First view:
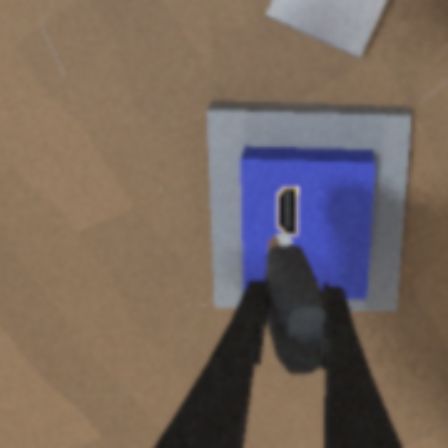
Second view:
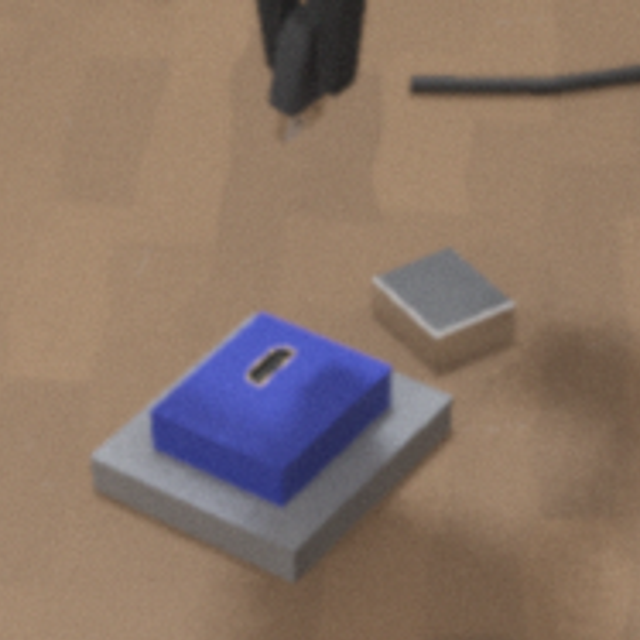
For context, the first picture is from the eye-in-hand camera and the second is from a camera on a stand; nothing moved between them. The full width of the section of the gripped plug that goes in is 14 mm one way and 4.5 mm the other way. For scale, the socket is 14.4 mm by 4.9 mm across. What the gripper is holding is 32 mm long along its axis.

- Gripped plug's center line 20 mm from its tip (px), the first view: [293, 308]
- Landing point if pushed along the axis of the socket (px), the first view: [288, 168]
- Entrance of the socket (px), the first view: [287, 210]
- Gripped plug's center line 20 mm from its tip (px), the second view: [310, 53]
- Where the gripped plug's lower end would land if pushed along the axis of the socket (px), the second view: [301, 336]
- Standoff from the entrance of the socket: 58.0 mm

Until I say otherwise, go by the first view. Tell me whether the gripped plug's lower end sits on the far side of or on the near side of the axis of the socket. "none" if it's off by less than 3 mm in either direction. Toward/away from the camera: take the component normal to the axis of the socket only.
Near side

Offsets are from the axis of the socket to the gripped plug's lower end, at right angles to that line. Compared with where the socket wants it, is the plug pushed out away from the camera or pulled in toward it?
Pulled in
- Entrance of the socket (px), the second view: [269, 364]
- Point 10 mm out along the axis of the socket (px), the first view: [285, 225]
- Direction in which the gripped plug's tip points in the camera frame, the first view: [-0.22, -0.45, 0.86]

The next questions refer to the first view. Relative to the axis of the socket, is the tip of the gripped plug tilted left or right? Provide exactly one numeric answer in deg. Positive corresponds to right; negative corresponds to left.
-13

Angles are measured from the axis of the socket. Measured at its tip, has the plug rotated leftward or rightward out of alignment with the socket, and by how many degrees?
Leftward, 13°
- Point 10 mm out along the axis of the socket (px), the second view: [268, 330]
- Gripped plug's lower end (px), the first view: [276, 261]
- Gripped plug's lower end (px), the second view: [296, 125]

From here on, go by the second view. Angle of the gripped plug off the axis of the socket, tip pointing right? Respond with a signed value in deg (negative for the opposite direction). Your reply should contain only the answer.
-10

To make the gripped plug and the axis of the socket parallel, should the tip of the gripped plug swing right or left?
Right
